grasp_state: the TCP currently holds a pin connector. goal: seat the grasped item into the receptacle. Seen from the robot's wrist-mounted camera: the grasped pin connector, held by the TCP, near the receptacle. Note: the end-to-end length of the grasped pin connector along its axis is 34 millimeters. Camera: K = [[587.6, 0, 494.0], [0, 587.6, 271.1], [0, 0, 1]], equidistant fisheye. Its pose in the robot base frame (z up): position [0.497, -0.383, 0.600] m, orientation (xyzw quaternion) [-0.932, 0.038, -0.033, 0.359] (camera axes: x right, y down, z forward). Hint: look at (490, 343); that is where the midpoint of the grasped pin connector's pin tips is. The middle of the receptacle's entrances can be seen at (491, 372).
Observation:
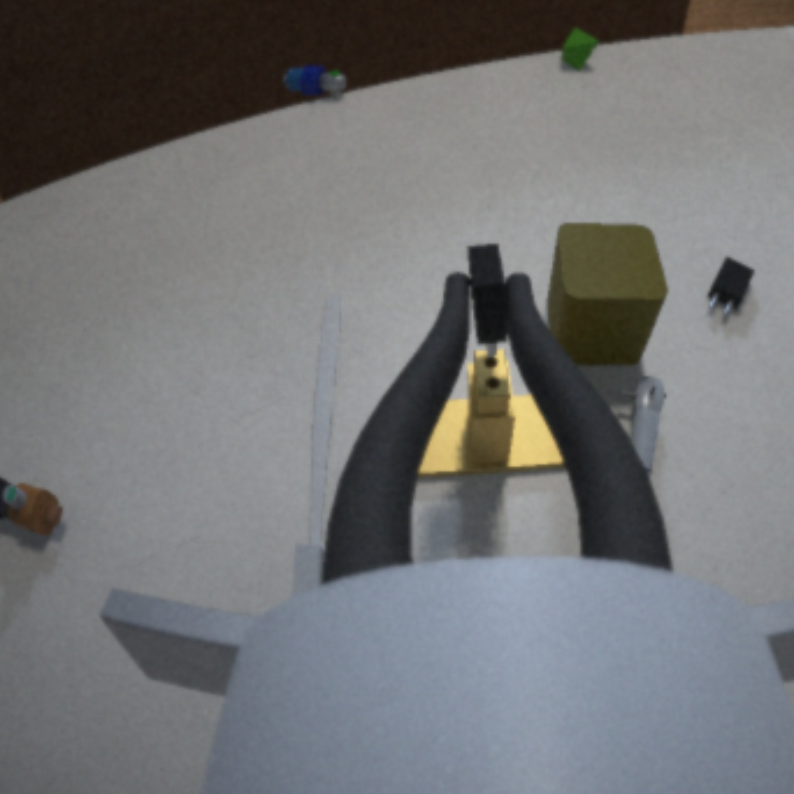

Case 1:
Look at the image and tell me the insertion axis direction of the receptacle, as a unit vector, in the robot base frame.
[0.00, 0.00, -1.00]

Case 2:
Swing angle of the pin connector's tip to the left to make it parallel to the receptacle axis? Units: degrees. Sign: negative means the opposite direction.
4

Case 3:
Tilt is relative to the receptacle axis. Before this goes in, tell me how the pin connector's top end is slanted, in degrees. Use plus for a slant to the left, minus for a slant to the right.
+4°

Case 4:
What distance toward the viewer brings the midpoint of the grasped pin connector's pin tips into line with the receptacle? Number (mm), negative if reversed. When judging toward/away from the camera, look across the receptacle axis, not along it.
5.7

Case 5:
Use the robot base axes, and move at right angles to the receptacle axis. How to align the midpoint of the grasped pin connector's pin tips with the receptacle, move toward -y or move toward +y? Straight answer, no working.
-y

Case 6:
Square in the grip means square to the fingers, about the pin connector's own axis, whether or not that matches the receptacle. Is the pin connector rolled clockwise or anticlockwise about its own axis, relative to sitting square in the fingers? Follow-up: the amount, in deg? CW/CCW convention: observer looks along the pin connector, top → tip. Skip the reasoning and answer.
6° anticlockwise

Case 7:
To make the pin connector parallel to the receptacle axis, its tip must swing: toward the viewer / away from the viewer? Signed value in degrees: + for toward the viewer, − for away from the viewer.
-5
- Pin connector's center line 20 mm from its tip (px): (487, 299)
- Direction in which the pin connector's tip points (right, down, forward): [0.04, 0.73, 0.68]
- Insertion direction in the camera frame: [-0.03, 0.67, 0.74]
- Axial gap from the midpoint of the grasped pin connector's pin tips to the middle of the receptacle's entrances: 8.1 mm
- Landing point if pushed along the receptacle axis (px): (490, 357)
